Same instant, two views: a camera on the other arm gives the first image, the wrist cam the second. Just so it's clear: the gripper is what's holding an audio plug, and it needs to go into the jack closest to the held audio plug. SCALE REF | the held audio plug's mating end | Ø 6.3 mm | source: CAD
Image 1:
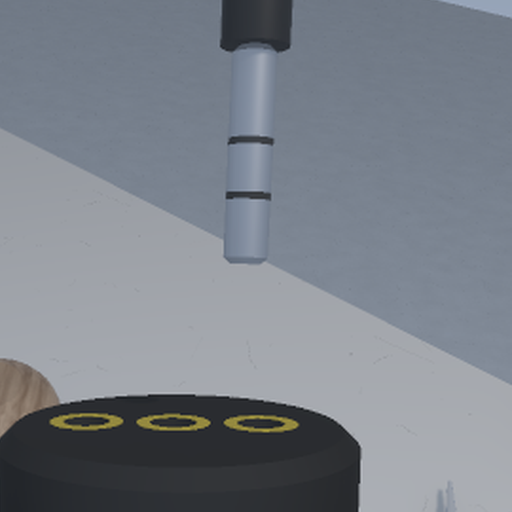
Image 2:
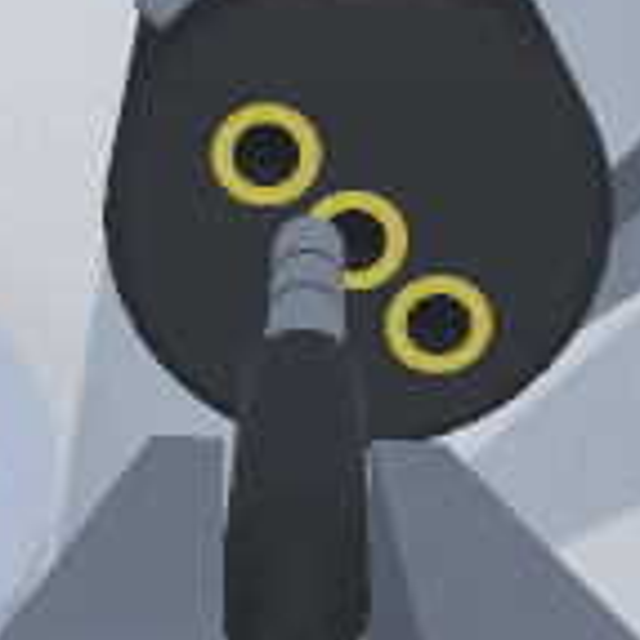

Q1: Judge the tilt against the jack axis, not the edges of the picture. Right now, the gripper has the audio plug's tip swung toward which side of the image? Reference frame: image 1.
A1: Left

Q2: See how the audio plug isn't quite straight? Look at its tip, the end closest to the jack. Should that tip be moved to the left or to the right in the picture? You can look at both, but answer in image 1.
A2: Right

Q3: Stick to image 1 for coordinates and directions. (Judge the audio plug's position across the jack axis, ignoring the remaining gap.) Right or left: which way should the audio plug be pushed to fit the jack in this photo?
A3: It should be pushed to the right.

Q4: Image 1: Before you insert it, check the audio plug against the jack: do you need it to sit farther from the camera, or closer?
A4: Farther

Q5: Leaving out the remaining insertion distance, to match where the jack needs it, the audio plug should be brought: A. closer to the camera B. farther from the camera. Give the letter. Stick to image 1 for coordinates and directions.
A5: B

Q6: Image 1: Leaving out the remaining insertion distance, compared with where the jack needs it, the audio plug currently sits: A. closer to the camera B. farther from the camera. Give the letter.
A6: A

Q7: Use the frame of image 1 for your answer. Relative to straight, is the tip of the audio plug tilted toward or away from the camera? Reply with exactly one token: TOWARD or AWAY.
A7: TOWARD

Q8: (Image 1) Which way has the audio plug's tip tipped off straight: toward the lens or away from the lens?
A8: Toward the lens, by 2°.

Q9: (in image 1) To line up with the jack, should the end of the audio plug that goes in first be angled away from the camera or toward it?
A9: away
